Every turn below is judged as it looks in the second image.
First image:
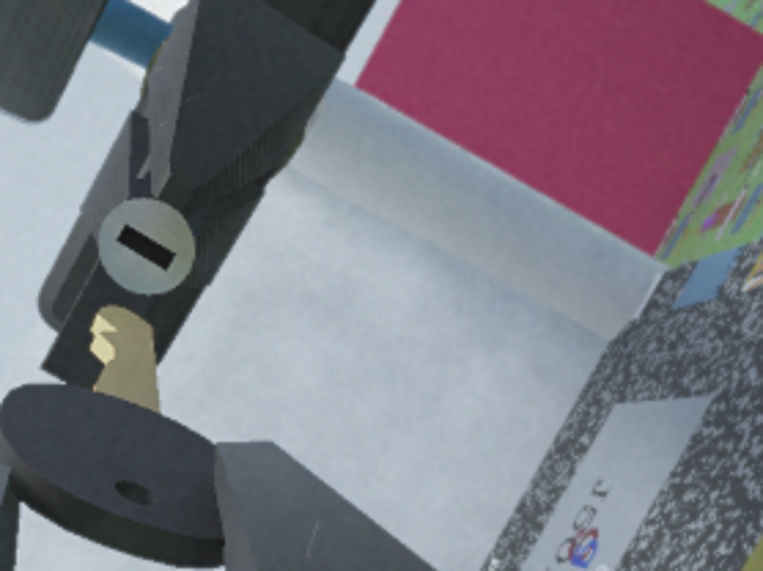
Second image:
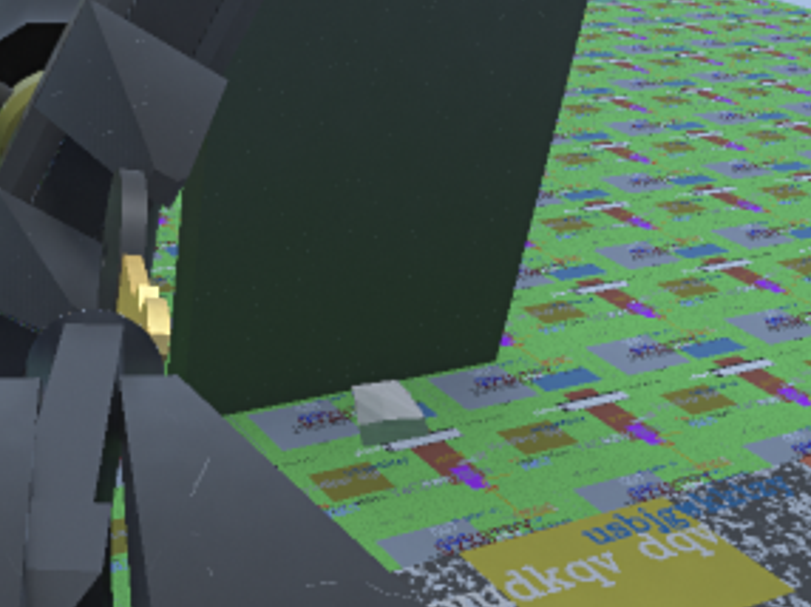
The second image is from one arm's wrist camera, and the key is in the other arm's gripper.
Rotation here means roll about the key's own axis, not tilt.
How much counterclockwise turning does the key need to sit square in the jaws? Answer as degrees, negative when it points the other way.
-22.5
